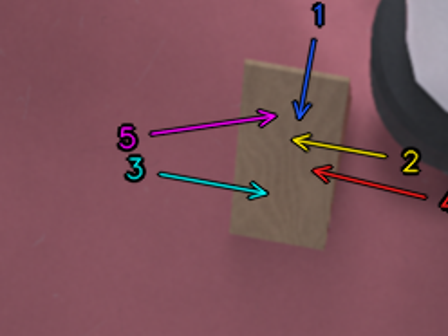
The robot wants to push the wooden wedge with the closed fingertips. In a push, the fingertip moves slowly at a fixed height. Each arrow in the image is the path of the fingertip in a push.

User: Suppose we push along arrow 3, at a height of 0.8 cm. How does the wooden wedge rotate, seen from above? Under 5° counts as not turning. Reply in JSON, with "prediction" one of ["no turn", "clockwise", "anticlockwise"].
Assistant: {"prediction": "anticlockwise"}
